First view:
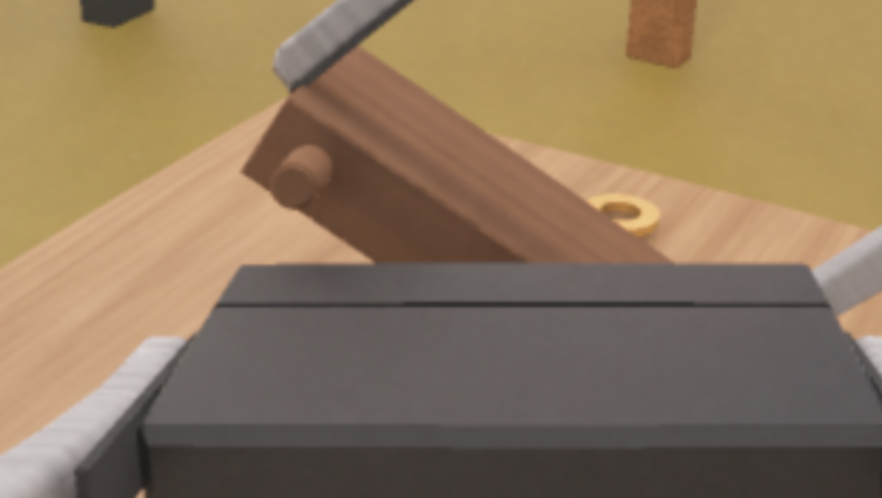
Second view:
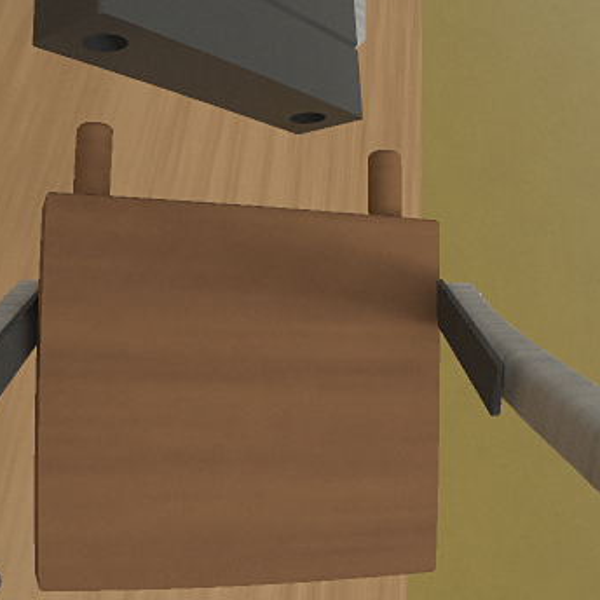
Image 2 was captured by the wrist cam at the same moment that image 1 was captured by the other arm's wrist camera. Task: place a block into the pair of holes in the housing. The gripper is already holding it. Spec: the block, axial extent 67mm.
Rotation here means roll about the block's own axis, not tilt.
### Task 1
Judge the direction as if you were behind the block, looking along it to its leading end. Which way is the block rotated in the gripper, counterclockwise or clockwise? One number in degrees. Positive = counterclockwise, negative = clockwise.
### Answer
-17

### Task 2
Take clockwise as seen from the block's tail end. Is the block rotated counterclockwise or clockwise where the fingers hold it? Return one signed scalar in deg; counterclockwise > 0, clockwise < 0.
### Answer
-17

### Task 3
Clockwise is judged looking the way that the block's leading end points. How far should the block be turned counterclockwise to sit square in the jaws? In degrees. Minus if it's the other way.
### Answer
17
